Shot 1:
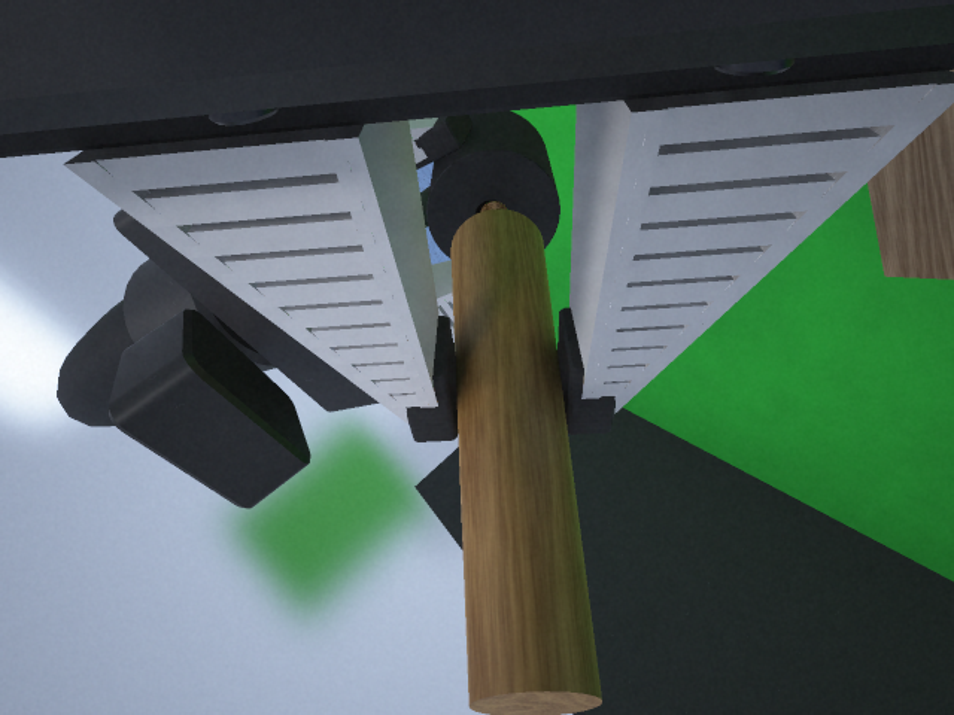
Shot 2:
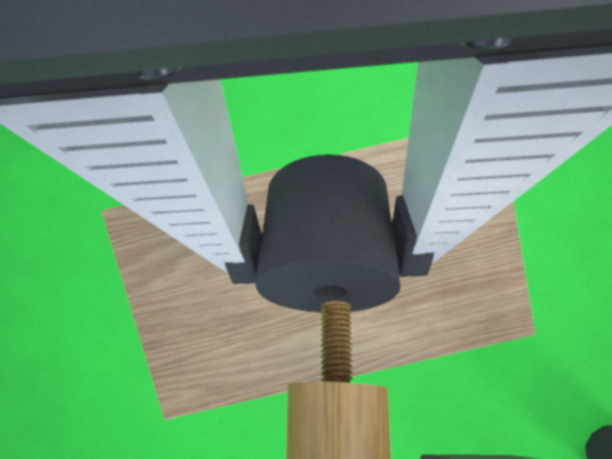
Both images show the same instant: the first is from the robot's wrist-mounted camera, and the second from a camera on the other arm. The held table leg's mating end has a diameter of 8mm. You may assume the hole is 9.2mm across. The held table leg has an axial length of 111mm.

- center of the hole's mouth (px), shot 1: [491, 215]
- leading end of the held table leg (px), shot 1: [494, 213]
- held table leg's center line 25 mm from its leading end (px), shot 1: [498, 265]
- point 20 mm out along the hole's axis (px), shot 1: [492, 254]
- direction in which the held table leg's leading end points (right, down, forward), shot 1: [-0.02, -0.71, 0.71]
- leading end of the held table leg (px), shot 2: [335, 305]
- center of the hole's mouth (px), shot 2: [330, 292]
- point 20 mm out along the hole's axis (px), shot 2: [331, 375]
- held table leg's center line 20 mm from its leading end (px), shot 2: [336, 390]
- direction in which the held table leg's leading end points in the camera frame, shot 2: [0.04, -0.86, 0.51]
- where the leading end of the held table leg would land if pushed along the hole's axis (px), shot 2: [335, 294]
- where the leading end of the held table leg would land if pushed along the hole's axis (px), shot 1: [493, 208]

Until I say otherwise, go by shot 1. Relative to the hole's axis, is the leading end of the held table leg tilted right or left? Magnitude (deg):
1 degree left

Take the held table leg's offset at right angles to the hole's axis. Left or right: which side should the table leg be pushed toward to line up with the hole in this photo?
left

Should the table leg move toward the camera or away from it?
away

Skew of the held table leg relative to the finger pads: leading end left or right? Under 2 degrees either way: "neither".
neither
